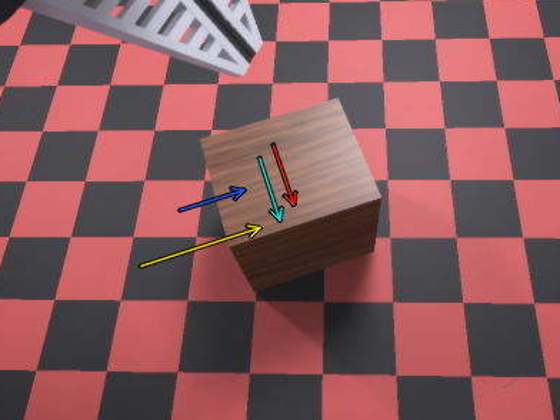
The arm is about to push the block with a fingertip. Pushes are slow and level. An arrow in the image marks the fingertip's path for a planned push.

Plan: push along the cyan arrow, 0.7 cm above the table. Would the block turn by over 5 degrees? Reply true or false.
true
